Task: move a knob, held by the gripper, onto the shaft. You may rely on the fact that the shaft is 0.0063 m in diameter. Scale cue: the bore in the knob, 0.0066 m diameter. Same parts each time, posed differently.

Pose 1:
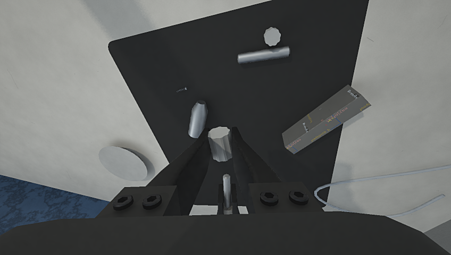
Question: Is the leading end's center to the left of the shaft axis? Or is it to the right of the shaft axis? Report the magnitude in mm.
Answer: left, 1.8 mm
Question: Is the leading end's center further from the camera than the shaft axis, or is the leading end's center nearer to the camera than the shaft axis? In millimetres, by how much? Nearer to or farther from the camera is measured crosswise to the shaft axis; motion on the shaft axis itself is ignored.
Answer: nearer, 2.7 mm
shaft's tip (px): [226, 175]
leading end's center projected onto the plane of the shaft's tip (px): [224, 177]

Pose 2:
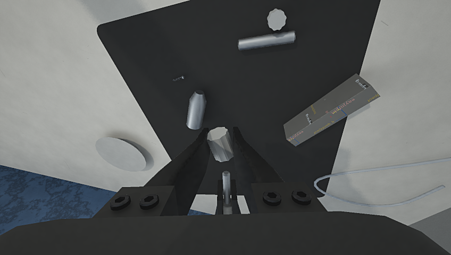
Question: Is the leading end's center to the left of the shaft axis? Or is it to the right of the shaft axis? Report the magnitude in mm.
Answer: 0.0 mm
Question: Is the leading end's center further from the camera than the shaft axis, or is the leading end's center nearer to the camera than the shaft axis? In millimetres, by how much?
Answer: further, 3.7 mm
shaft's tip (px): [226, 172]
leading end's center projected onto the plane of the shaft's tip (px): [225, 169]

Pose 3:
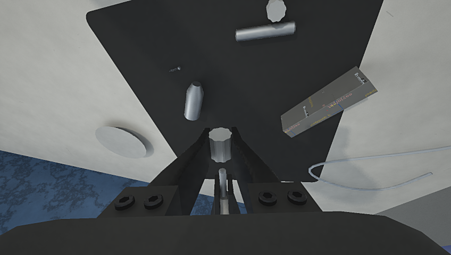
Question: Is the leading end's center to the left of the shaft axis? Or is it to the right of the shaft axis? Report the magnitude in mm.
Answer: 0.0 mm
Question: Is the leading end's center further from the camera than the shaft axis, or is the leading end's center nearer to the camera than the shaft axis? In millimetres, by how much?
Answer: 0.0 mm
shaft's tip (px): [222, 169]
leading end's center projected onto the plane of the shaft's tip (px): [222, 169]

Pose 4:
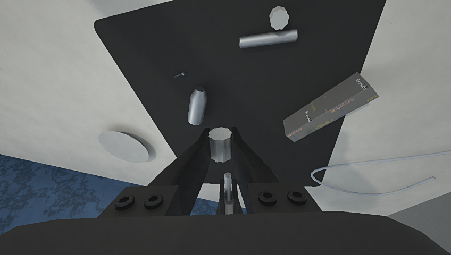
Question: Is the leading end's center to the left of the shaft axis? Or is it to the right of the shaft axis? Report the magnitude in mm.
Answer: left, 4.6 mm
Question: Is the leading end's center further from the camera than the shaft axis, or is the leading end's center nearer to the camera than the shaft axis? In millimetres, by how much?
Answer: further, 0.4 mm
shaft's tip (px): [227, 174]
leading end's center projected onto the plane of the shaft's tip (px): [222, 174]

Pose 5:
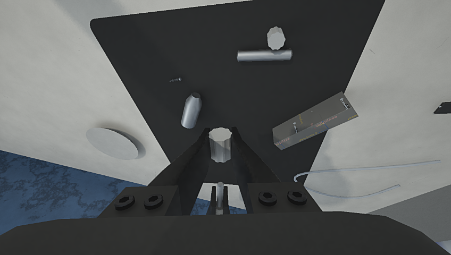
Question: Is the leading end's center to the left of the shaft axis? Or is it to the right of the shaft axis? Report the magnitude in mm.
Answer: left, 0.6 mm
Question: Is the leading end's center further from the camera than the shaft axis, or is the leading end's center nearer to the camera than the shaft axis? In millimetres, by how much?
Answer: nearer, 1.7 mm
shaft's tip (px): [220, 183]
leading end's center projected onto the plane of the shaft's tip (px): [219, 185]

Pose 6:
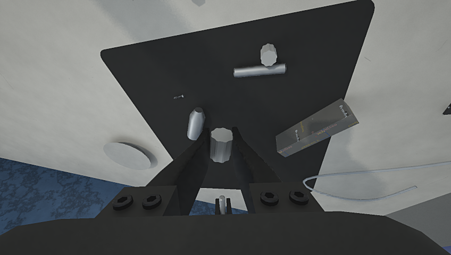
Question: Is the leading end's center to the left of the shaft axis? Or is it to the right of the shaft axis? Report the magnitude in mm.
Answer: right, 0.7 mm
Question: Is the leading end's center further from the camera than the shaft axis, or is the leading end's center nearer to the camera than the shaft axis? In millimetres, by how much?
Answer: nearer, 1.1 mm
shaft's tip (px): [221, 197]
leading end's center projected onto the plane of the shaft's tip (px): [222, 198]

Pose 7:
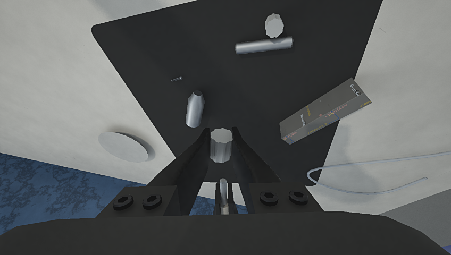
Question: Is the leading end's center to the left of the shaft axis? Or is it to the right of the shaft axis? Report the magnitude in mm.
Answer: left, 1.1 mm
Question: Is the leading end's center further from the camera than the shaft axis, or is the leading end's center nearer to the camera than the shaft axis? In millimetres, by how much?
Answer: further, 0.4 mm
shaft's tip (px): [222, 180]
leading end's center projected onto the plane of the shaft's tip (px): [221, 179]

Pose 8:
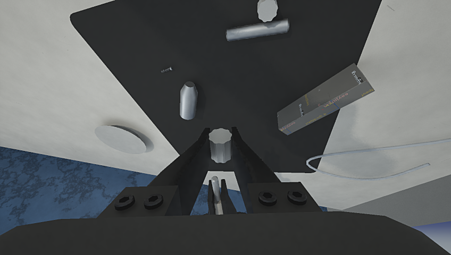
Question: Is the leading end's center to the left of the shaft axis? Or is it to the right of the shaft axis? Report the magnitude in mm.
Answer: right, 8.8 mm
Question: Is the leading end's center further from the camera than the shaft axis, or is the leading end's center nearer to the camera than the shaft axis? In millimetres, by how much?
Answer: further, 3.4 mm
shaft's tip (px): [214, 178]
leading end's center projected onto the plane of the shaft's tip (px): [223, 173]
